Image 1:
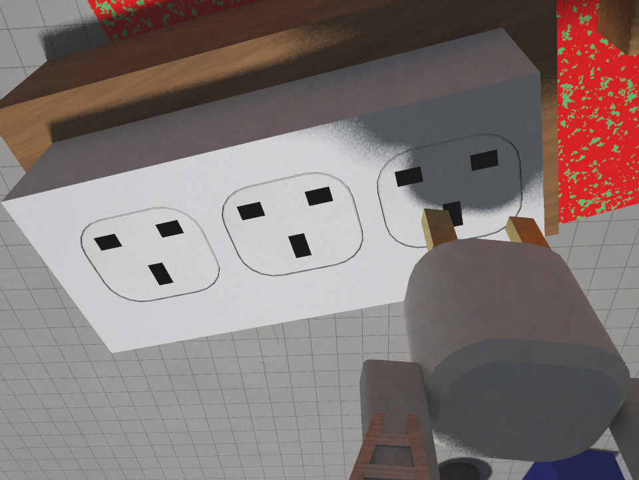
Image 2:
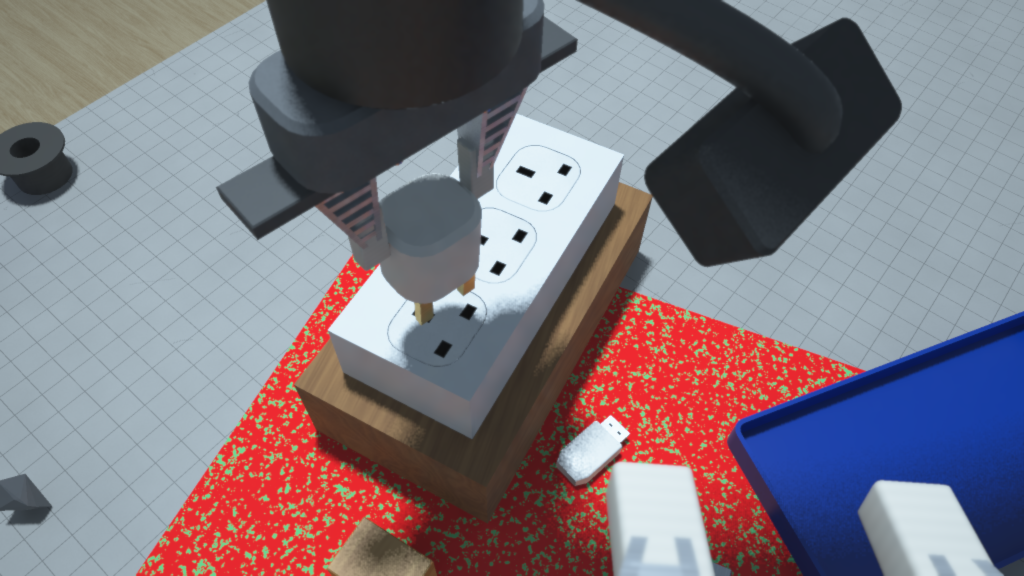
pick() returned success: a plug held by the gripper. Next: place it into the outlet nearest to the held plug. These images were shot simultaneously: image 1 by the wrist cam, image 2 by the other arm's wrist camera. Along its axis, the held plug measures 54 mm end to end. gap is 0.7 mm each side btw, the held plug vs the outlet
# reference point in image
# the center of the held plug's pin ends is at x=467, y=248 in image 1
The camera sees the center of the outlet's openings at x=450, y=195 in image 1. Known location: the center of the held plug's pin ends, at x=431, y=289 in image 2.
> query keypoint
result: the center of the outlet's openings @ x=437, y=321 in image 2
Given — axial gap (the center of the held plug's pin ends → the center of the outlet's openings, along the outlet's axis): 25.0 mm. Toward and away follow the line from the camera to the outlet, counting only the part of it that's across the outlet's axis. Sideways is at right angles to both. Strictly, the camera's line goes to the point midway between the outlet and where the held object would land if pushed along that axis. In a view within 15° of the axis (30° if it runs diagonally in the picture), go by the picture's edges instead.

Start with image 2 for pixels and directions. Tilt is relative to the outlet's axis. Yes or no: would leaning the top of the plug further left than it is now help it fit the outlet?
yes

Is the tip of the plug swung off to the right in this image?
No.

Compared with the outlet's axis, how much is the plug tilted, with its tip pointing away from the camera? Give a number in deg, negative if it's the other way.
2.4

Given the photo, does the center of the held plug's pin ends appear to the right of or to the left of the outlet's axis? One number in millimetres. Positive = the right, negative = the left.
-1

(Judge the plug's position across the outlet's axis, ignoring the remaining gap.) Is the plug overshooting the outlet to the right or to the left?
left

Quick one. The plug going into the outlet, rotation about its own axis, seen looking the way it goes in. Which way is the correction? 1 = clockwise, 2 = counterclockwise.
2

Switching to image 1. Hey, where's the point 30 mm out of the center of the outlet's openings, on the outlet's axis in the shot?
x=470, y=258

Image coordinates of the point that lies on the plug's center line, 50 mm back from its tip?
x=519, y=398

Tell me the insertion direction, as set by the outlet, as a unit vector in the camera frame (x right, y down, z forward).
[0.02, -0.60, 0.80]

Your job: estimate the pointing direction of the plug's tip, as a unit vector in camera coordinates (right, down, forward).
[0.03, -0.55, 0.83]

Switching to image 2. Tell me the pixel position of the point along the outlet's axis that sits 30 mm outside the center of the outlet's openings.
x=432, y=283

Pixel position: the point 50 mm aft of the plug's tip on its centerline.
x=428, y=215

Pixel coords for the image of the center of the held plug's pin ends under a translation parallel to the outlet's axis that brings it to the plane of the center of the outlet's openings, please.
x=435, y=320

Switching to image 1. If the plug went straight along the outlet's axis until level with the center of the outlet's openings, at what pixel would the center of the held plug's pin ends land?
x=451, y=197
